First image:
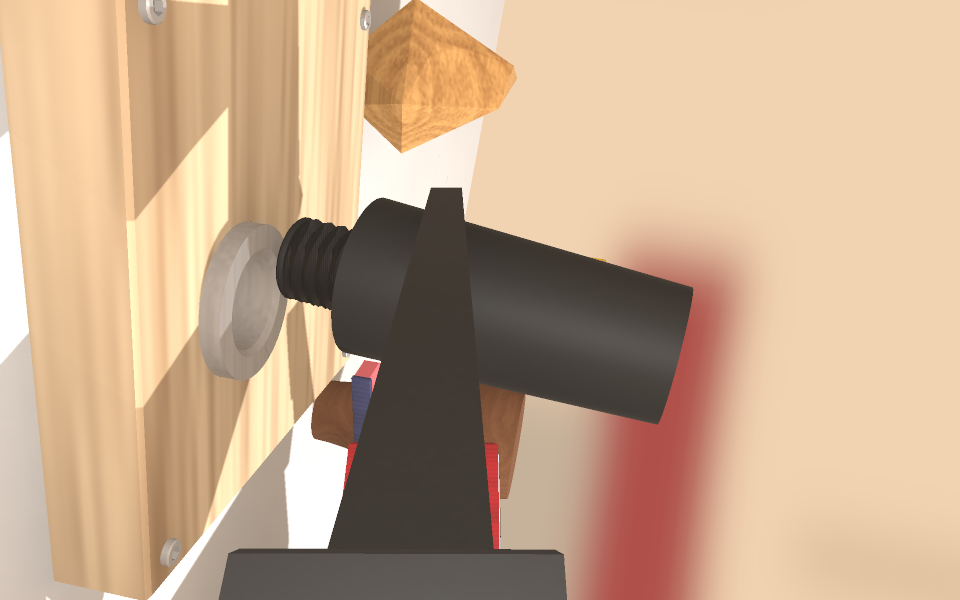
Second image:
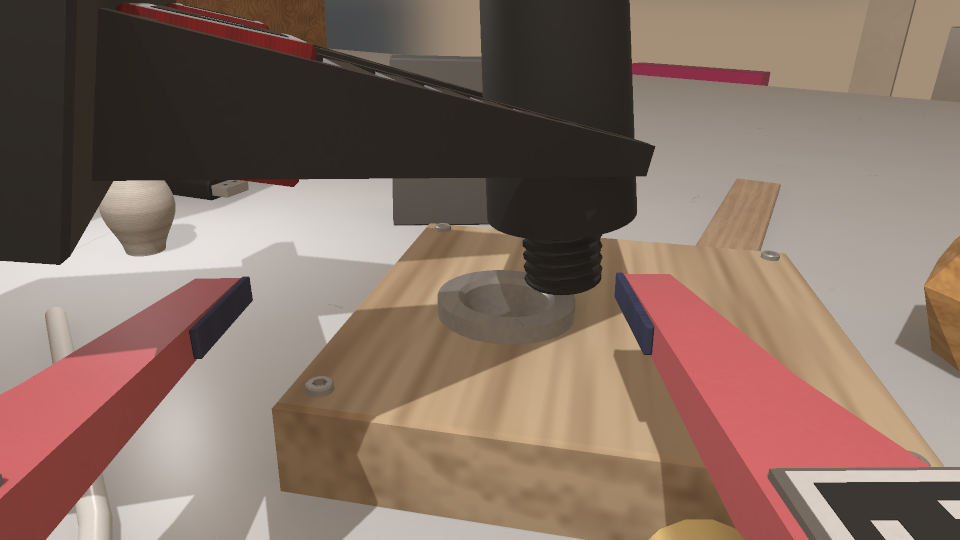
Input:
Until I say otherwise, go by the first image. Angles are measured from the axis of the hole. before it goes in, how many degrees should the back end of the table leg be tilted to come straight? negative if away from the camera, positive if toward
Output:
-4°

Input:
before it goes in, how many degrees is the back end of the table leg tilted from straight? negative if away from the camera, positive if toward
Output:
+4°

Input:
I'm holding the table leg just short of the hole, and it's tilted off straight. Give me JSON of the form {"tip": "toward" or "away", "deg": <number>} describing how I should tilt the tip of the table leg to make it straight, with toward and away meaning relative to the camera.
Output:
{"tip": "toward", "deg": 4}

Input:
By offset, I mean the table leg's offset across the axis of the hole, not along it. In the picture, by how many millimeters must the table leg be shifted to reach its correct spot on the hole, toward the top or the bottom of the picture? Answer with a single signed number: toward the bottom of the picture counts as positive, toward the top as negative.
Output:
+9.2 mm

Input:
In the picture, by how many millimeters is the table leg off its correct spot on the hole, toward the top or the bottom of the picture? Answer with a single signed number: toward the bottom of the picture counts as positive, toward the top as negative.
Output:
-9.2 mm

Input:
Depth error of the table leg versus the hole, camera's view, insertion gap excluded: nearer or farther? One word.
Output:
farther

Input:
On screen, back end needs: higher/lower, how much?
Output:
Higher, 5°

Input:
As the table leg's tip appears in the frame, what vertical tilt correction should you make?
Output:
Tip tilted down

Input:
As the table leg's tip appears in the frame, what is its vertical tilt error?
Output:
Tip tilted up
